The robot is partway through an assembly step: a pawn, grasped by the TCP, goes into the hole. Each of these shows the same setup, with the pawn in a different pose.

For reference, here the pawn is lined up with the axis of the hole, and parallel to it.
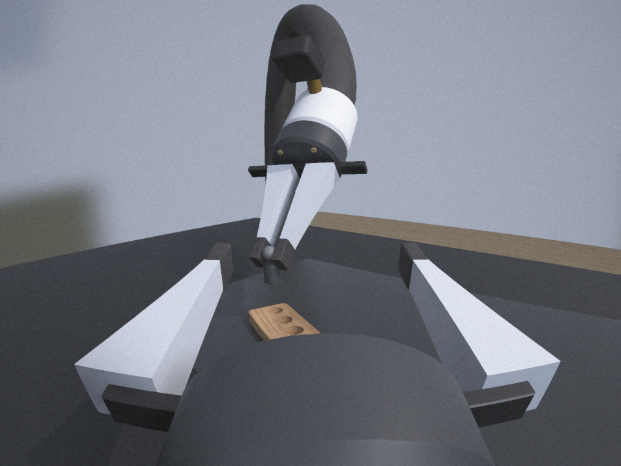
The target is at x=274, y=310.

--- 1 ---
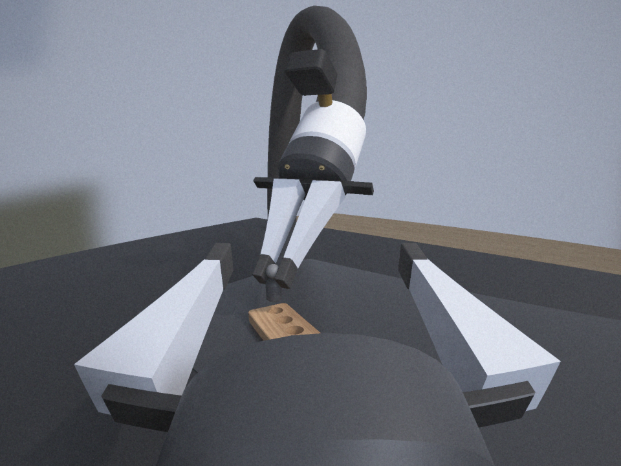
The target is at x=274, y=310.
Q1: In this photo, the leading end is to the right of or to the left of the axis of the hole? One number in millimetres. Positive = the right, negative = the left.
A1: 0.2
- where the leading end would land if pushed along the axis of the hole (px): x=275, y=310

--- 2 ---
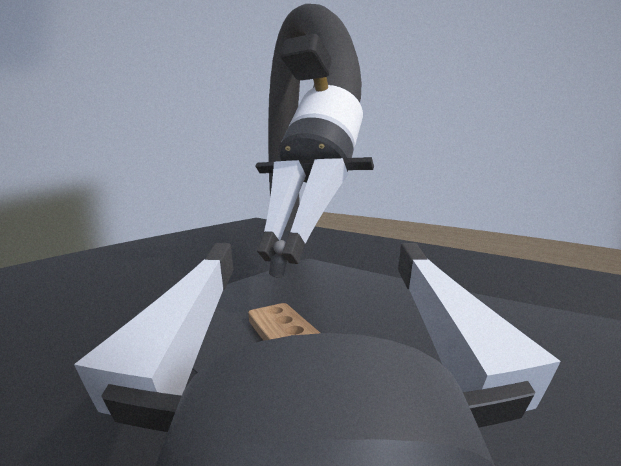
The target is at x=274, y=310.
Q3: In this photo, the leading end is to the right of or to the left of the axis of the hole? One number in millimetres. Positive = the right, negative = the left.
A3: 4.0
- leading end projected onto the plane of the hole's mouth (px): x=279, y=306

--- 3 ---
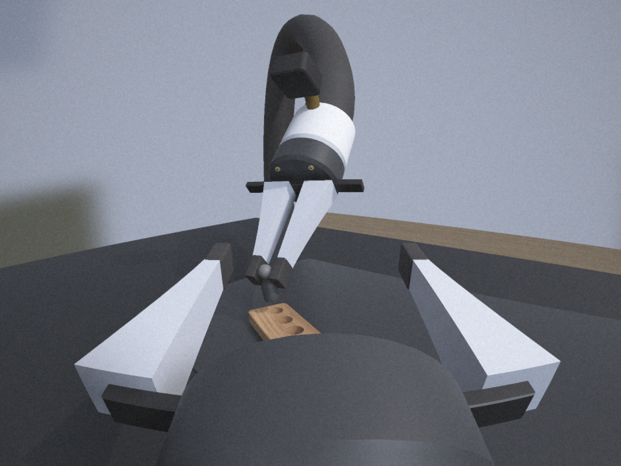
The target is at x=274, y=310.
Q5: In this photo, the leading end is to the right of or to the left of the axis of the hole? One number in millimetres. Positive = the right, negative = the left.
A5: -1.1
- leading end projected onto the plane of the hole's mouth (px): x=273, y=311

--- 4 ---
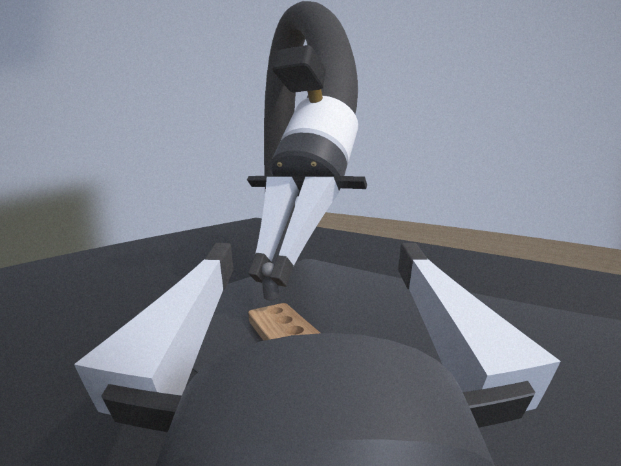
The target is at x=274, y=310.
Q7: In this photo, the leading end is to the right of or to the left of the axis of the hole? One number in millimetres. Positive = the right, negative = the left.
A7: -1.8
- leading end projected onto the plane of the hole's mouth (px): x=272, y=310
